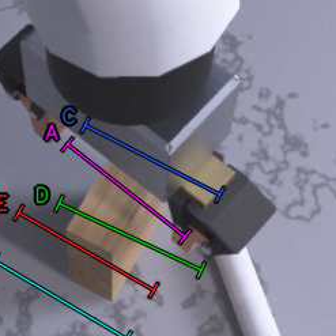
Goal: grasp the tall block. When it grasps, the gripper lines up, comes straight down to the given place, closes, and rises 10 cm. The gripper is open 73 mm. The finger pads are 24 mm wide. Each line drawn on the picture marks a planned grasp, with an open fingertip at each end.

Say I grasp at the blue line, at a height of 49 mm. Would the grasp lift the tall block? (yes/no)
yes
